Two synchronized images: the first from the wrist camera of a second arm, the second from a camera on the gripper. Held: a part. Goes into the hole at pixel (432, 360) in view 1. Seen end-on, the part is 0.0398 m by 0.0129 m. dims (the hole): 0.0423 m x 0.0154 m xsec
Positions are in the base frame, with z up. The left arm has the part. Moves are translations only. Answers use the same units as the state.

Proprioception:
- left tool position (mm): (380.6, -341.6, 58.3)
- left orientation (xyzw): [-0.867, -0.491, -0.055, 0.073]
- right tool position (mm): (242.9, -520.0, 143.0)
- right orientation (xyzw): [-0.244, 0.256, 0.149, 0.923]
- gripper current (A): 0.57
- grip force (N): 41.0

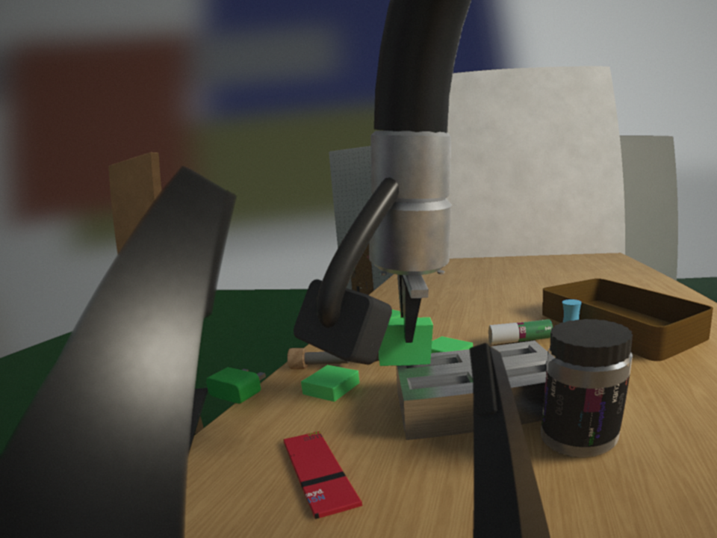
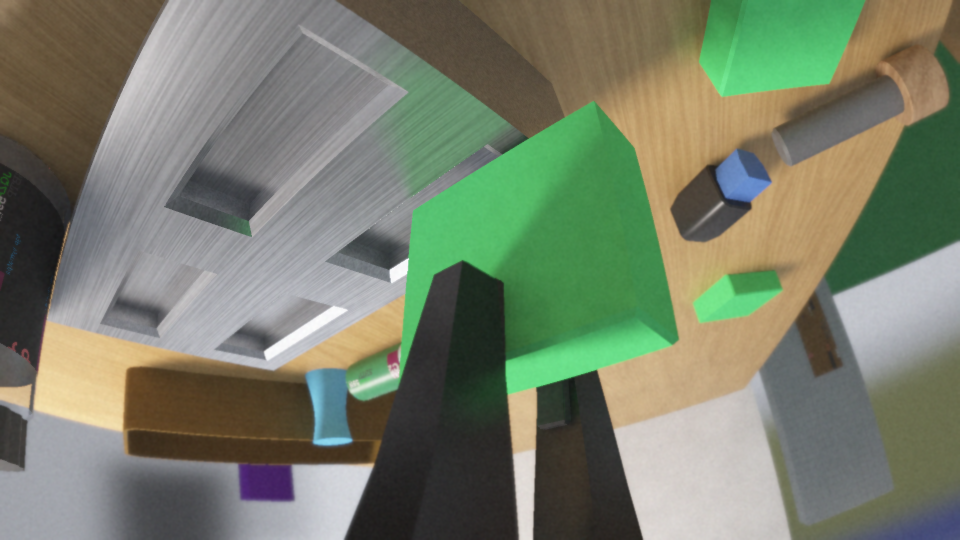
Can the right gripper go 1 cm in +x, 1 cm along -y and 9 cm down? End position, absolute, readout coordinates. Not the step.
(252.9, -530.0, 53.0)
